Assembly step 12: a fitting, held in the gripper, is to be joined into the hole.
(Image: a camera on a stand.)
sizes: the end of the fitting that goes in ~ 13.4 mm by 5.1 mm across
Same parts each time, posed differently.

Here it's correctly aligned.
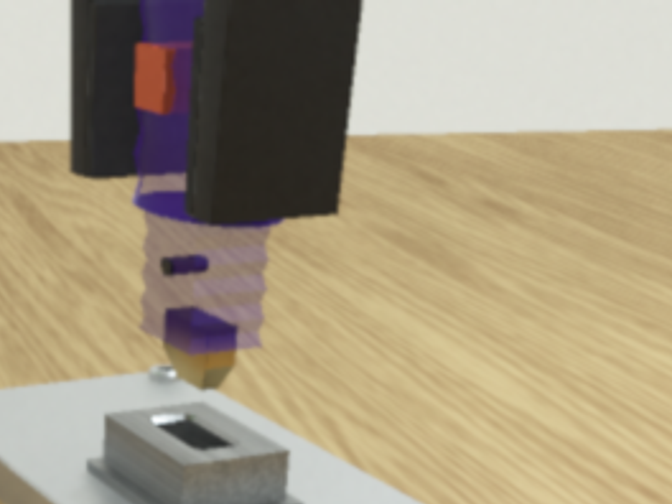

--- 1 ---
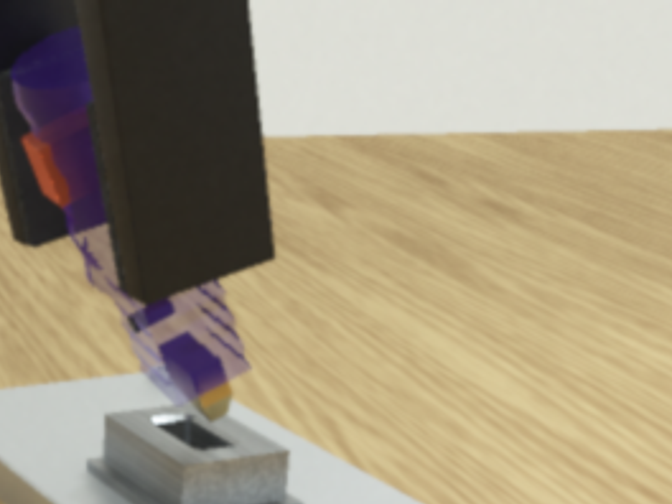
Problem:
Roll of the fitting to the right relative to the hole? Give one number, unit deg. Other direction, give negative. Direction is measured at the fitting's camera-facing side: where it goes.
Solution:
-7.6
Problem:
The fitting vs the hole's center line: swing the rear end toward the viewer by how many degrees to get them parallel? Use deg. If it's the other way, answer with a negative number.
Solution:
-13.0
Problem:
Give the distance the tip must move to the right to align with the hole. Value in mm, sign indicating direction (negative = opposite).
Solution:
-2
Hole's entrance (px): (194, 431)

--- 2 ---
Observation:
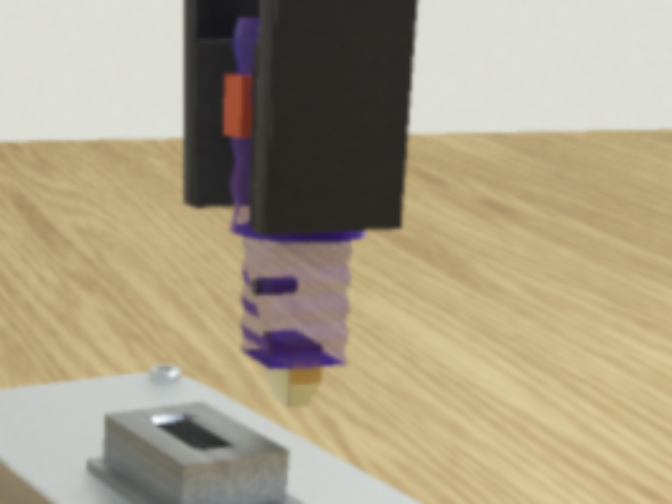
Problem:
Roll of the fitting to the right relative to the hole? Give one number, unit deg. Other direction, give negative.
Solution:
-14.0
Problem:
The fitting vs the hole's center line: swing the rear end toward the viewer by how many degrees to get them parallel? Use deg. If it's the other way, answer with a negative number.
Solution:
4.2
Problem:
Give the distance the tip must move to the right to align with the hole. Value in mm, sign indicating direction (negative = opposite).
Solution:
-14
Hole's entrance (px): (194, 431)

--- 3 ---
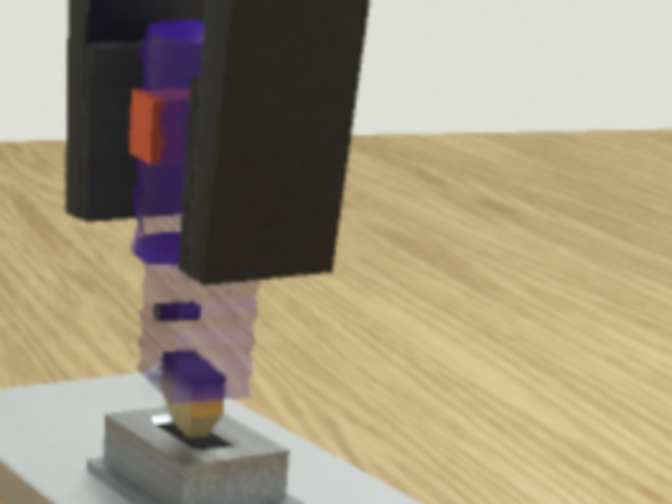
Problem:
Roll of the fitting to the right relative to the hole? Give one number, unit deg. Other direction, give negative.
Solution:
-7.8
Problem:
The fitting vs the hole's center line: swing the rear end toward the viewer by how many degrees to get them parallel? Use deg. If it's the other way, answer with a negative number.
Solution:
-2.0
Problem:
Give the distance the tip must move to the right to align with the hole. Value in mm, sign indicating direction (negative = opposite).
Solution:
1
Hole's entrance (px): (194, 431)

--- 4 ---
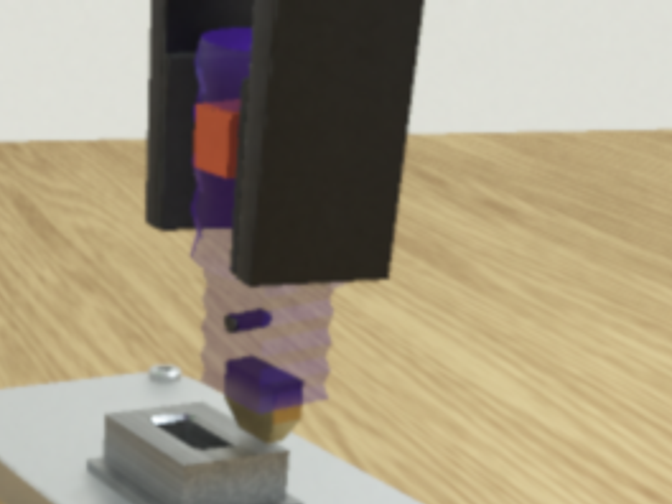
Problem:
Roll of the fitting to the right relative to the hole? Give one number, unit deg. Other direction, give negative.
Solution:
2.9
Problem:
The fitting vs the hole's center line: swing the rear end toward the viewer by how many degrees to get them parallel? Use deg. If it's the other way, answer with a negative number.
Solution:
-3.3
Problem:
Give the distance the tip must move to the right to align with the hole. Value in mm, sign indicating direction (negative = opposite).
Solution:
-10
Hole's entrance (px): (194, 431)

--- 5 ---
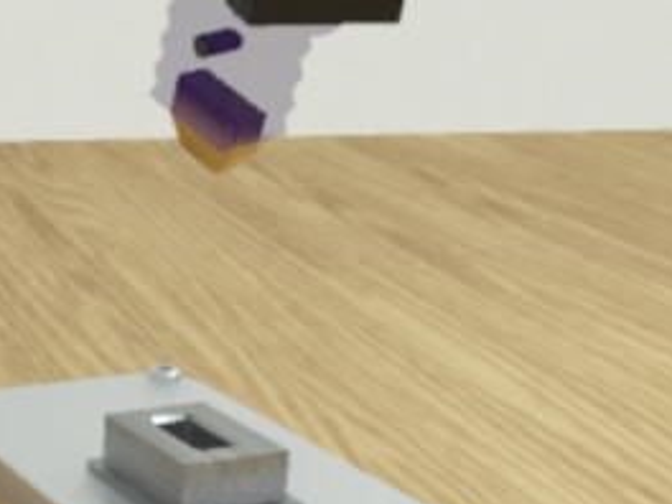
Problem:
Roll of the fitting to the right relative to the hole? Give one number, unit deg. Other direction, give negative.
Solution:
13.7
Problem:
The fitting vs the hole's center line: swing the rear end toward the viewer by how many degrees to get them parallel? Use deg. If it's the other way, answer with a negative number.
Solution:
-21.3
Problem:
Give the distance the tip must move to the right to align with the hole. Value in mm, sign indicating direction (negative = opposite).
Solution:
1
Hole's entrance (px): (194, 431)

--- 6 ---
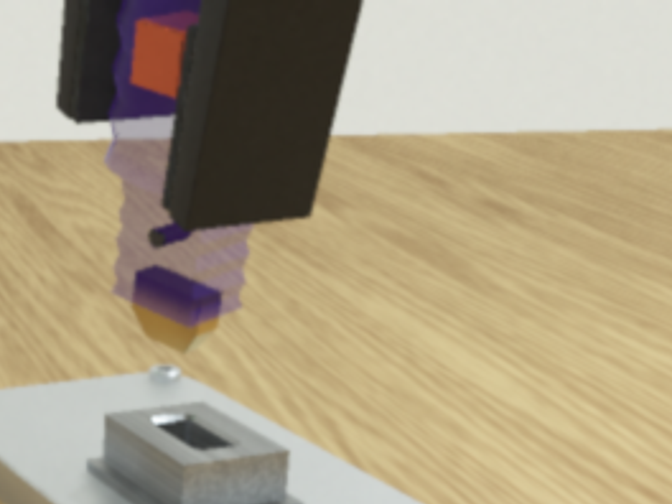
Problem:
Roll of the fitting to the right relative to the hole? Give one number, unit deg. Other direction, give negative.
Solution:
20.5
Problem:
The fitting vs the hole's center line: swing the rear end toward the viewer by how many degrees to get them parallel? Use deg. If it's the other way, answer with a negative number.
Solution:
-8.8
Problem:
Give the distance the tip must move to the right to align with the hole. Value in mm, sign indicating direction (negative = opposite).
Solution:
4
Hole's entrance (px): (194, 431)

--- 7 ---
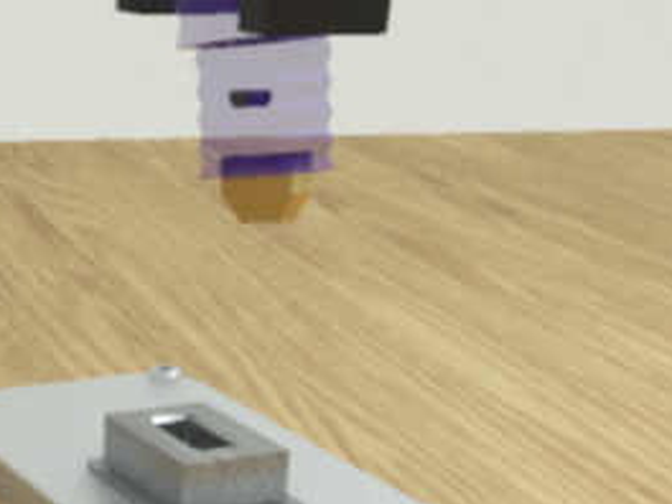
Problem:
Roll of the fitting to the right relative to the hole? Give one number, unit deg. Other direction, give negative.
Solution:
20.4
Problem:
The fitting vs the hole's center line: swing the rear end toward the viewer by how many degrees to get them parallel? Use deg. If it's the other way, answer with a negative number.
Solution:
8.2
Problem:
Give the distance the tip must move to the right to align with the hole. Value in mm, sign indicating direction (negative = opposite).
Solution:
-9
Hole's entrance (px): (194, 431)
